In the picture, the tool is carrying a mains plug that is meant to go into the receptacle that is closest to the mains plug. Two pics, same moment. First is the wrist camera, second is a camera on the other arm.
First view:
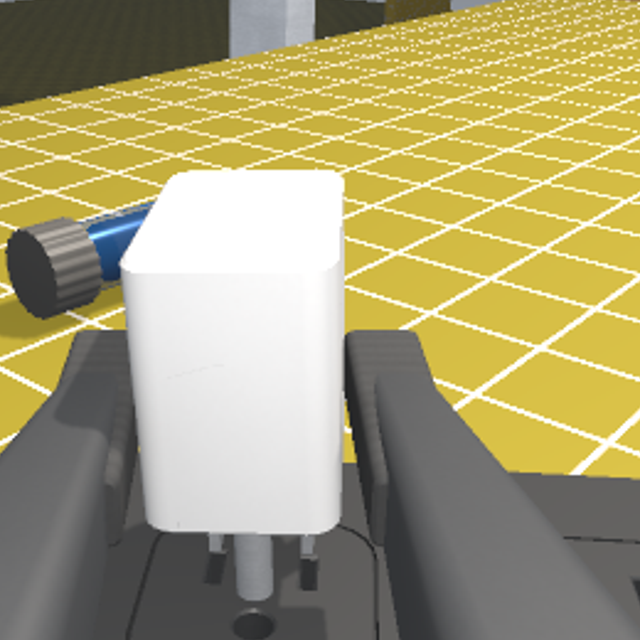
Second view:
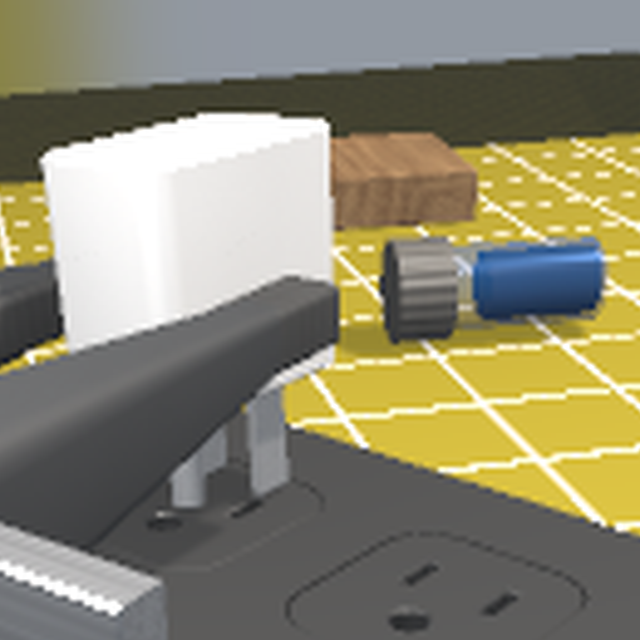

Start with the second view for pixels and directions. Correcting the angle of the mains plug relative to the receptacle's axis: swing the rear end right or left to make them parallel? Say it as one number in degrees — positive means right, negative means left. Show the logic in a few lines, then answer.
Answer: Lower end at (216, 491)
50 mm back along its center line: (188, 139)
If it were straight, that would be at (200, 141)
The difference has a component of 12.1 px left
At about 7.62 px/mm, that's 12.1 / 7.62 = 1.6 mm
Its rear end leans asin(1.6 / 50) = 2° that way, so its lower end points right
Answer: 2

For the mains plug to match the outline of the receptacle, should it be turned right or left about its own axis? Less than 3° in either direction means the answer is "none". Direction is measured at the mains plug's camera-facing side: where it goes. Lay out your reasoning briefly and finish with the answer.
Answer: Across its lower end, its midline runs from (178, 510) to (253, 473)
Matched to the receptacle, that would run from (178, 510) to (253, 473)
So it's rolled about 0°
Answer: none

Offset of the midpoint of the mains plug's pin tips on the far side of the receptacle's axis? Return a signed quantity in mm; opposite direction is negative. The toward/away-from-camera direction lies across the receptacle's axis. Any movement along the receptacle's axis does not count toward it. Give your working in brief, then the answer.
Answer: The second view: lower end at (216, 491), receptacle at (192, 507)
The first view: lower end at (259, 564), receptacle at (257, 593)
Let g be the gap along the axis, d the offset away from the second view's camera, and s the offset to the right in the second view
s ≈ 3.8 mm
In the second view it looks 2.2 mm out along the axis: 0.9 g + 0.43 d = 2.2
In the first view it looks 0.2 mm across the axis (right is positive): -0.65 d + 0.76 s = 0.2
Solving: g = 0.5 mm, d = 4.1 mm
Answer: 4.1

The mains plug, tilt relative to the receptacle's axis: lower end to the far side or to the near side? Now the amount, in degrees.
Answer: near side, 2°
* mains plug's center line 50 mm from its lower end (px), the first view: (242, 213)
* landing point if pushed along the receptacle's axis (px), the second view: (217, 494)
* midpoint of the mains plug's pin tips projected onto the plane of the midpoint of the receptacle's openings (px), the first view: (259, 566)

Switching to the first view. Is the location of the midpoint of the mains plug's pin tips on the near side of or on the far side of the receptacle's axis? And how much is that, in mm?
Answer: far side, 5.6 mm

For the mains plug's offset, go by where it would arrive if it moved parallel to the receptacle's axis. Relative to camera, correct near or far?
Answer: Near

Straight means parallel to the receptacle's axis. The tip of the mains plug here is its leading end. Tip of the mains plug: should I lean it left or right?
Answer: Left.
